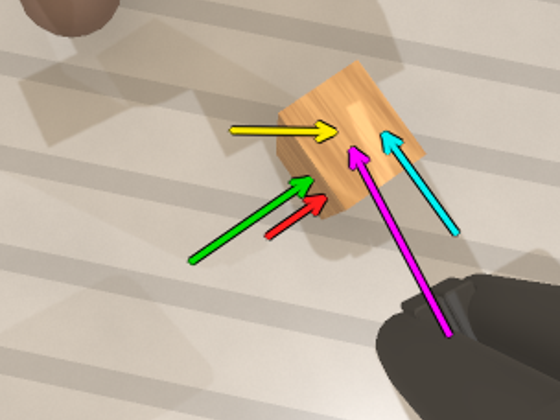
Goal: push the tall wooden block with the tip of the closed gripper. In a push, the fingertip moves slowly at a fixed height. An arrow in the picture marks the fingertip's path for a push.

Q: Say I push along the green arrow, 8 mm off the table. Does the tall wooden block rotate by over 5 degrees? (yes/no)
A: no
